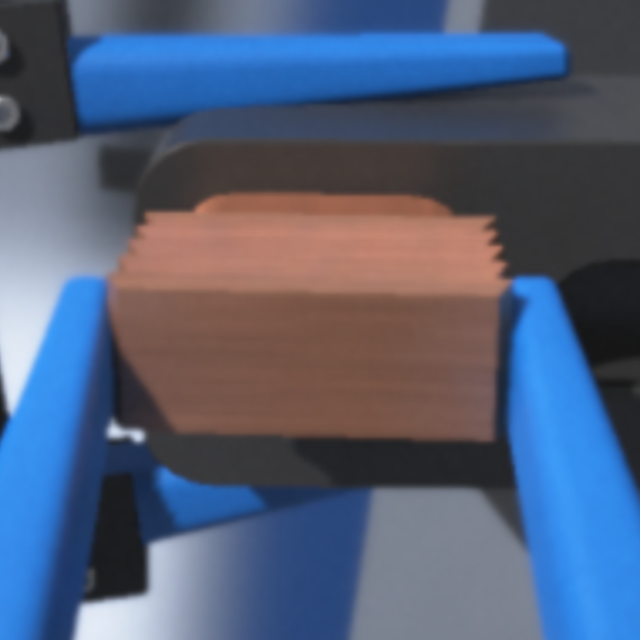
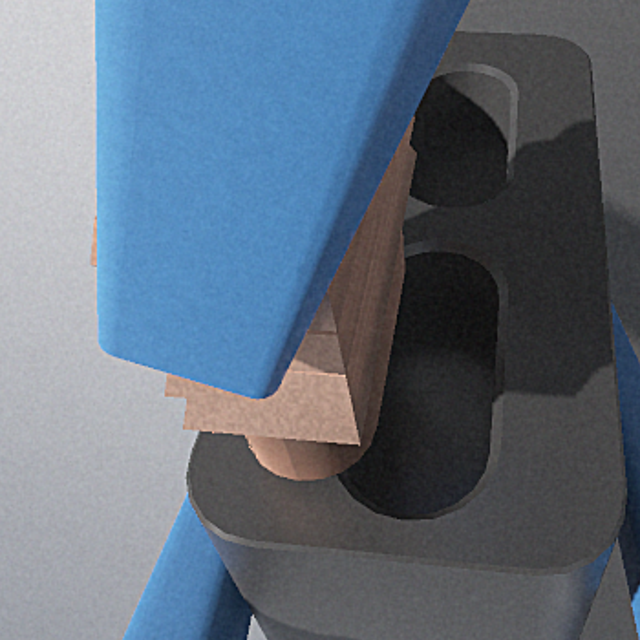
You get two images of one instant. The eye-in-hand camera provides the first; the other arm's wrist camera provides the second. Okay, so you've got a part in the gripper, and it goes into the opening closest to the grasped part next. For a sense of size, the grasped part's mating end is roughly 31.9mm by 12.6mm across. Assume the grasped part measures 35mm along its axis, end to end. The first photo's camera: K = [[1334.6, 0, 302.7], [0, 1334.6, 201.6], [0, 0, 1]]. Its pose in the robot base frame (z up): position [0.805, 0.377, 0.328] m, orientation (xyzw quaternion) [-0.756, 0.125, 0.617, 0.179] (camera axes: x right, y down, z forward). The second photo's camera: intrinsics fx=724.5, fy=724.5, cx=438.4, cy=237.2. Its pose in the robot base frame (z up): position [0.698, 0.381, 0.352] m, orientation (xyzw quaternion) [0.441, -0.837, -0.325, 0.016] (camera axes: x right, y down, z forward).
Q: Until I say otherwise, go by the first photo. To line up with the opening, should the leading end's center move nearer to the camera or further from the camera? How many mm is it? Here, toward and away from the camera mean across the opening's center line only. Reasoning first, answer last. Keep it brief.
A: The first photo: leading end at (323, 246), opening at (325, 327)
The second photo: leading end at (335, 345), opening at (427, 357)
Let g be the gap along the axis, d the offset away from the first photo's camera, and s the offset to the right in the first photo
s ≈ -0.3 mm
In the first photo it looks -8.9 mm out along the axis: 0.35 g + 0.94 d = -8.9
In the second photo it looks 1.7 mm out along the axis: 0.59 g - 0.13 d + 0.8 s = 1.7
Solving: g = 1.1 mm, d = -9.9 mm
Answer: further, 9.9 mm

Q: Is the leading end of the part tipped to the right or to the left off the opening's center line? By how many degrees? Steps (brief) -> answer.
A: Leading end at (323, 246)
30 mm back along its center line: (309, 344)
If it were straight, that would be at (321, 345)
The difference has a component of 12.3 px to the left
At about 11.25 px/mm, that's 12.3 / 11.25 = 1.1 mm
Its rear end leans asin(1.1 / 30) = 2° that way, so its leading end points to the right
Answer: right, 2°

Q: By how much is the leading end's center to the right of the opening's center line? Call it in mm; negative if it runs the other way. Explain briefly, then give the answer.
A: Leading end at (323, 246), opening at (325, 327)
Gap along the axis ≈ 1.2 mm
Pushed straight in, it lands at (323, 243)
Its miss has a component of 3.0 px to the left
Scale that way ≈ 8.9 px/mm
Offset = 3.0 / 8.9 = 0.3 mm
Answer: -0.3

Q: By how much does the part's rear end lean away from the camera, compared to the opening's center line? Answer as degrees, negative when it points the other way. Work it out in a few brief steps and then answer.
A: Leading end at (323, 246)
30 mm back along its center line: (309, 344)
If it were straight, that would be at (321, 345)
The difference has a component of 0.5 px nearer to the camera
At about 10.54 px/mm, that's 0.5 / 10.54 = 0.0 mm
Its rear end leans asin(0.0 / 30) = 0° that way
Answer: 0

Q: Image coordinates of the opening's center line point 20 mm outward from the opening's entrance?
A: (324, 398)

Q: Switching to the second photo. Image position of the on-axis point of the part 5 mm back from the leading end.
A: (329, 317)

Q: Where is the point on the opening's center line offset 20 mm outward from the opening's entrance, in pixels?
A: (421, 222)

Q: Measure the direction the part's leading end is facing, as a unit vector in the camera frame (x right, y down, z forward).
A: [0.02, 0.69, 0.73]

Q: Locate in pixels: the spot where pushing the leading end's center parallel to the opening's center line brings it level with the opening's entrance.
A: (336, 352)
